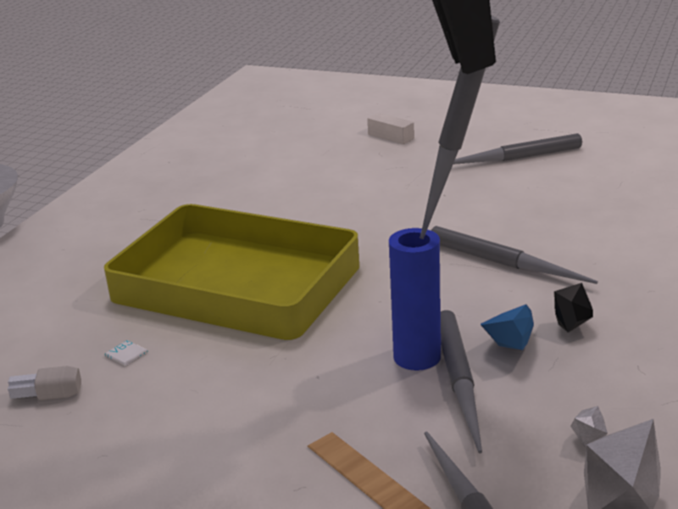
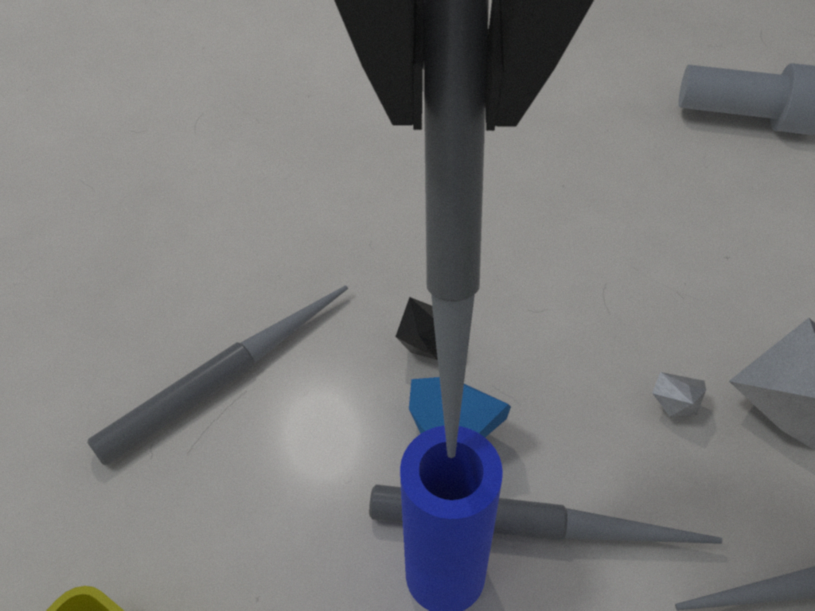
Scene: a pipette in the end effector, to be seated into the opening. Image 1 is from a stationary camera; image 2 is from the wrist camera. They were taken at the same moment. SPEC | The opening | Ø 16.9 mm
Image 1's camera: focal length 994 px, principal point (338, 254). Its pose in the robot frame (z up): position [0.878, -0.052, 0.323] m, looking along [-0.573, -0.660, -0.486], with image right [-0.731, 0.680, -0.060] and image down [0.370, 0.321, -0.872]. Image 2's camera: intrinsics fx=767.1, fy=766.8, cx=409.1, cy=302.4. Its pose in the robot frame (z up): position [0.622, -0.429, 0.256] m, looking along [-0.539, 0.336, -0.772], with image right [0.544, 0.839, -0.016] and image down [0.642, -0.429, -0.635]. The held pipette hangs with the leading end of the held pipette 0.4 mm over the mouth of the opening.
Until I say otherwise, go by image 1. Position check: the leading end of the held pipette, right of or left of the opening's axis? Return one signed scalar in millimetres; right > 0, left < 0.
4.1
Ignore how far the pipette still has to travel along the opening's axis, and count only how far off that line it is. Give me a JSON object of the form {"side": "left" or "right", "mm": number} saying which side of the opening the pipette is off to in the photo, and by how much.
{"side": "right", "mm": 4.1}
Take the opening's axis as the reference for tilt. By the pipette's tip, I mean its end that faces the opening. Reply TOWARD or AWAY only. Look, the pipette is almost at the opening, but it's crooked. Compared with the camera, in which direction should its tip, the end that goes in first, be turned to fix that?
AWAY
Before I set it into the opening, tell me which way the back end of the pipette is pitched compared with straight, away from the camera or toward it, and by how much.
Away from the camera by 5°
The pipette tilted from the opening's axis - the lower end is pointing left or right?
left
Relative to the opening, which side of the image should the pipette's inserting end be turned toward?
Right
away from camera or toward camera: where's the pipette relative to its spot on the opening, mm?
away from camera, 0.8 mm
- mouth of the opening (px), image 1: (414, 239)
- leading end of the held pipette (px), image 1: (421, 238)
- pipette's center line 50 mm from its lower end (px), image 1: (448, 150)
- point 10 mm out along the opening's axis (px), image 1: (413, 222)
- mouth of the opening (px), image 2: (451, 470)
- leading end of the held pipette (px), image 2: (451, 454)
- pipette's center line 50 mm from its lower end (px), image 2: (452, 295)
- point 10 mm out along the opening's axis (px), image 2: (452, 451)
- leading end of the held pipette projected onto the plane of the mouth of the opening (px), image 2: (451, 455)
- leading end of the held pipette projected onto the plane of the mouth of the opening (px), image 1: (421, 238)
